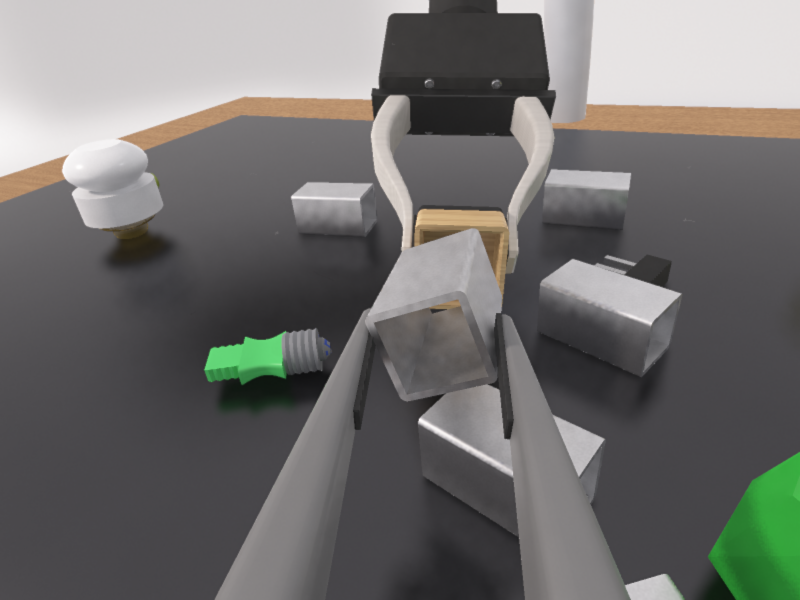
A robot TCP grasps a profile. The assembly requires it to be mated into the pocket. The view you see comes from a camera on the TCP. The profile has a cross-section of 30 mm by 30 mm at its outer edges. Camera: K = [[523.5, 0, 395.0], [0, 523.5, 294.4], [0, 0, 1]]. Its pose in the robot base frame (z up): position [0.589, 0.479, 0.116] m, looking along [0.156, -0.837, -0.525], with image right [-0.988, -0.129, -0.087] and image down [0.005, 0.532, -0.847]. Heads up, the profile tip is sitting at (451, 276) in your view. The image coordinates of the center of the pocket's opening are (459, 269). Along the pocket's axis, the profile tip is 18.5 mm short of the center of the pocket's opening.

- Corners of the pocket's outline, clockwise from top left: (422, 232), (501, 234), (494, 304), (420, 301)
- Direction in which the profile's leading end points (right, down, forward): [0.20, -0.43, 0.88]
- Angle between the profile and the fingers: 12.0°
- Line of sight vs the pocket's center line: 22.6°
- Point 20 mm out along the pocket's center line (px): (460, 289)
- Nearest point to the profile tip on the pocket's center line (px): (460, 288)
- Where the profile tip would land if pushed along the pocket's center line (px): (451, 257)
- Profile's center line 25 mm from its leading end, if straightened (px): (451, 306)
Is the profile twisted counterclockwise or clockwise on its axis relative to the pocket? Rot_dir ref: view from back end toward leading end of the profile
Counterclockwise
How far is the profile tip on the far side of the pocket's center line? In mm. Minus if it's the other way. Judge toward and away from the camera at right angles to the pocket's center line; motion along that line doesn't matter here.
-5.1
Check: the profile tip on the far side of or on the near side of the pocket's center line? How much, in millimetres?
5.1 mm to the near side
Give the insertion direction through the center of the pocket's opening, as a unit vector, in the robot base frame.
[0.05, -0.99, -0.12]
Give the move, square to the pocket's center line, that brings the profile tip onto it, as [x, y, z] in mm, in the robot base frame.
[-3.2, 0.4, -5.0]
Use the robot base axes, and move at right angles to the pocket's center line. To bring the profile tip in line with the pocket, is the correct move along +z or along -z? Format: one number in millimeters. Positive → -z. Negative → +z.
5.0
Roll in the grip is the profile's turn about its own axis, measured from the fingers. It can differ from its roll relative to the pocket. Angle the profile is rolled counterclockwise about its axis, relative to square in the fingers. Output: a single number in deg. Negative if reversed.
22.8
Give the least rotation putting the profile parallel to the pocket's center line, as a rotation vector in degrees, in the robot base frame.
[0, -1, 7]
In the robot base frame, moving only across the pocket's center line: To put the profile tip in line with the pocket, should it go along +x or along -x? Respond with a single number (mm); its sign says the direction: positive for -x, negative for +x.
3.2
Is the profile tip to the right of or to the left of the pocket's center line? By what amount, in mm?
3.1 mm left
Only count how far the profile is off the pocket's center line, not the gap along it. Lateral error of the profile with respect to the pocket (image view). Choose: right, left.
Left
